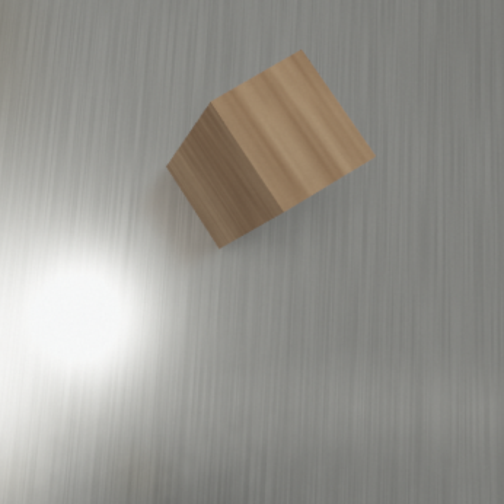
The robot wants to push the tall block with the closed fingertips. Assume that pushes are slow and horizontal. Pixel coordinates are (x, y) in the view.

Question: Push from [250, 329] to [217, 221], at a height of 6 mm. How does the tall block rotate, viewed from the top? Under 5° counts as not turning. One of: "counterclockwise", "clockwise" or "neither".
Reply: clockwise
